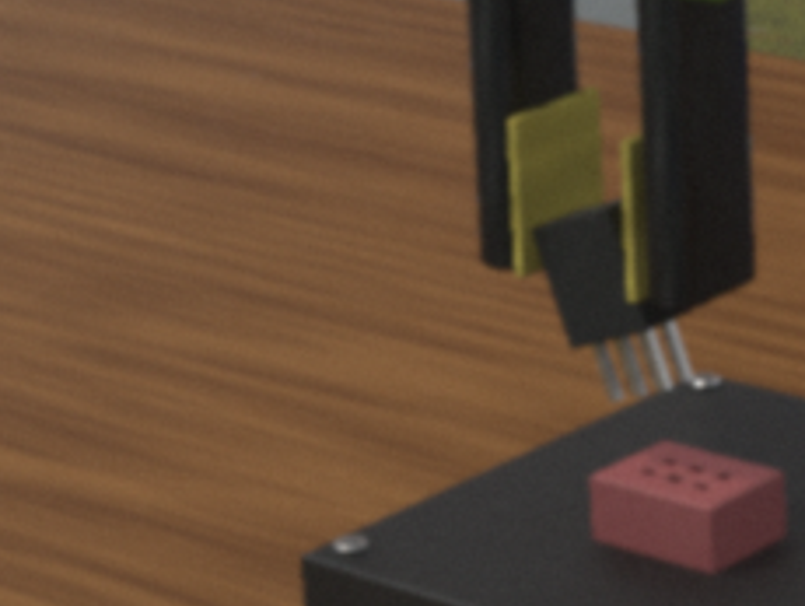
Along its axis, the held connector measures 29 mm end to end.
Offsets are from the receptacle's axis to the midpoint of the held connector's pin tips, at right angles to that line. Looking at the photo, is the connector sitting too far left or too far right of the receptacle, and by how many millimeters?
Too far left, 5 mm
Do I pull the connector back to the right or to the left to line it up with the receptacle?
right
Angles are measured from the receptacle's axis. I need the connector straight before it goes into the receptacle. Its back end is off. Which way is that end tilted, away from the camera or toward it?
Away from the camera.
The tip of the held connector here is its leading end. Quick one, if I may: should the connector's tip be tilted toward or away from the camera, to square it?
Away
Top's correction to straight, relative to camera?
14° toward the camera.
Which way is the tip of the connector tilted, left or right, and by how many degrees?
Right, 16 degrees
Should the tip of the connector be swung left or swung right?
It should be swung left.
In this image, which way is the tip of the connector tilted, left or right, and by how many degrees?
Right, 16 degrees
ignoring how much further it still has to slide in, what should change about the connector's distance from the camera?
make it closer
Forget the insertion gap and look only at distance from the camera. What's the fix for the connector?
Move it toward the camera.
